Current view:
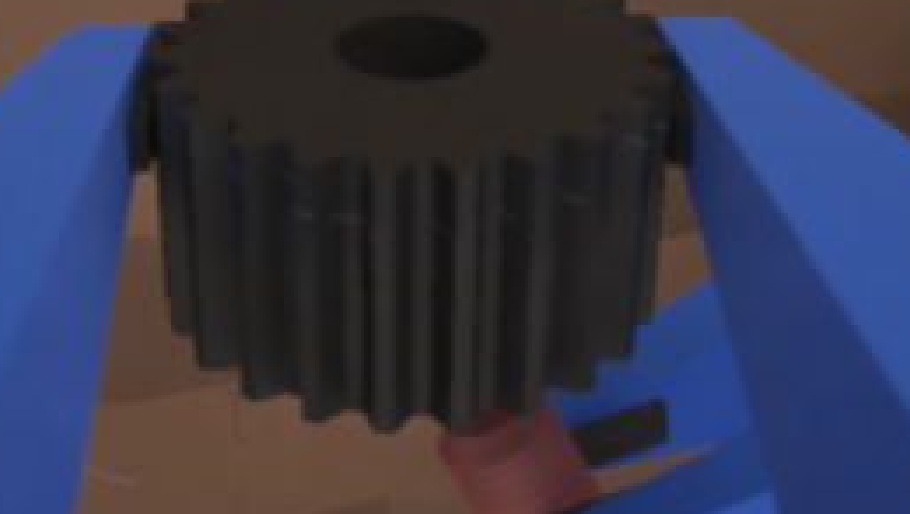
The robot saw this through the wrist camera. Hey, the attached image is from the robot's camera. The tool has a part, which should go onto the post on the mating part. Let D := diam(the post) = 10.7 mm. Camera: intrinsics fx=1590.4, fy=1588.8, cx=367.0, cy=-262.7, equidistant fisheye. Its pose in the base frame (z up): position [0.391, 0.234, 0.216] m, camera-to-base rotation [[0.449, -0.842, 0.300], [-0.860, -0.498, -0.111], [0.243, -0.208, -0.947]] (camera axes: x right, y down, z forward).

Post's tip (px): [484, 410]
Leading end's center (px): [410, 283]
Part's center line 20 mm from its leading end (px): [411, 63]
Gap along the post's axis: 14.5 mm
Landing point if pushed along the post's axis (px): [482, 409]
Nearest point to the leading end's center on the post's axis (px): [412, 284]
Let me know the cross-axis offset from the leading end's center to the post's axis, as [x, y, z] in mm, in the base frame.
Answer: [0.0, -0.1, 0.2]
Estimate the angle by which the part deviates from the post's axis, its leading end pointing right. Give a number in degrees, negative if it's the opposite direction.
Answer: -24.2
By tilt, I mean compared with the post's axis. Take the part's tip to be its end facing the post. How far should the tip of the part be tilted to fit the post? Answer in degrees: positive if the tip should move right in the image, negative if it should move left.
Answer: +24.2°
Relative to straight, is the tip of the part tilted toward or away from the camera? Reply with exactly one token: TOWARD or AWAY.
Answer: AWAY
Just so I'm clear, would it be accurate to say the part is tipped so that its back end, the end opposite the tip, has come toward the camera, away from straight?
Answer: Yes
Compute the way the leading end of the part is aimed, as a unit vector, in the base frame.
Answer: [-0.74, -0.52, -0.43]
